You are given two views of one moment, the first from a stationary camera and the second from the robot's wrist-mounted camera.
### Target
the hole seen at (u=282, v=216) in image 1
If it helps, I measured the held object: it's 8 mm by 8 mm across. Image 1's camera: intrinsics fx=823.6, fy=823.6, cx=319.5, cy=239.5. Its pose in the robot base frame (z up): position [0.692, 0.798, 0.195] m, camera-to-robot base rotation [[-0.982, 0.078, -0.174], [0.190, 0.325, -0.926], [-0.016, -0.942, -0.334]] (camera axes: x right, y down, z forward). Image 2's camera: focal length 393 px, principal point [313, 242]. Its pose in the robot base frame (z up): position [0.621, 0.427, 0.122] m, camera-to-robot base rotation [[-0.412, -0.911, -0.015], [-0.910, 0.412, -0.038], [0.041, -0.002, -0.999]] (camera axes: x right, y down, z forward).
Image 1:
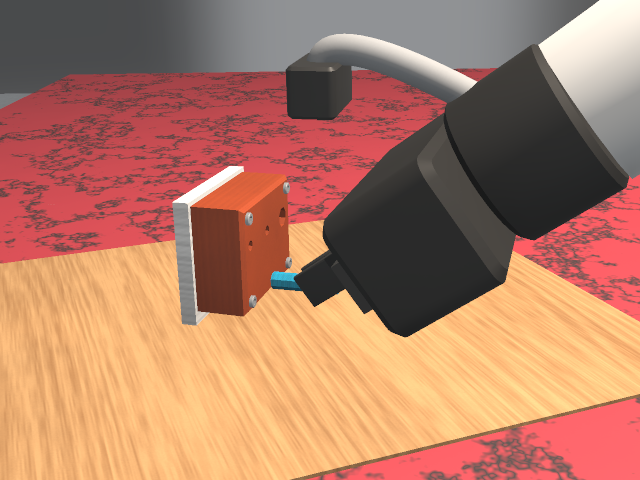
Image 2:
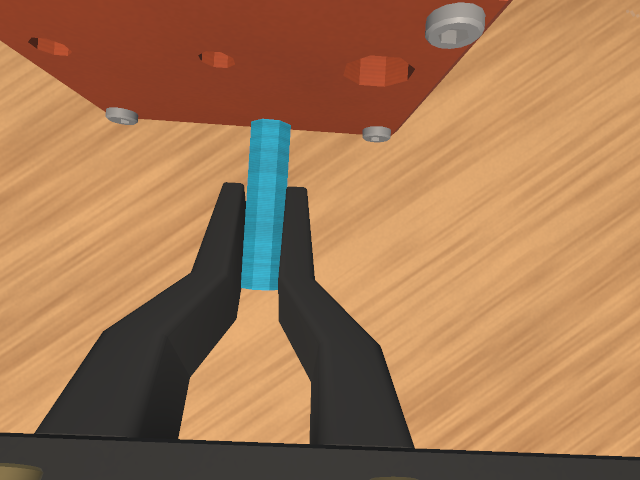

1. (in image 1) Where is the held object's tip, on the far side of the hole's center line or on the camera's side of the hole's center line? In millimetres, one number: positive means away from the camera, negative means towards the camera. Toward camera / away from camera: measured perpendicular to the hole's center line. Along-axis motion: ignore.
-5.3
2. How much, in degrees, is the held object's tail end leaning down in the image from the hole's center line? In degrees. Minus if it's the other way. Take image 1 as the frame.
-1
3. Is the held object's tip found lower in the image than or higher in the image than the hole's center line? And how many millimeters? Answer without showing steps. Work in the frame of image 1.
31.8 mm lower
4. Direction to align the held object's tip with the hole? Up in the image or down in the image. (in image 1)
up
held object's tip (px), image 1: [273, 280]
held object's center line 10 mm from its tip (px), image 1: [292, 281]
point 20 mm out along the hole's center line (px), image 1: [320, 219]
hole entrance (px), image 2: [378, 72]
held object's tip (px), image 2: [271, 125]
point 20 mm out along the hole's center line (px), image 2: [369, 217]
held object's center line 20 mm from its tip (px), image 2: [265, 222]
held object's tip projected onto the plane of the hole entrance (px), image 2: [271, 124]
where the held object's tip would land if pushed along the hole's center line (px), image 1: [273, 280]
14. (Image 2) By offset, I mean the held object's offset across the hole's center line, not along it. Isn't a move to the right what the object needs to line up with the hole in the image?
Yes
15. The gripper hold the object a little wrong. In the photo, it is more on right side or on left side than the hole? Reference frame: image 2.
Left side
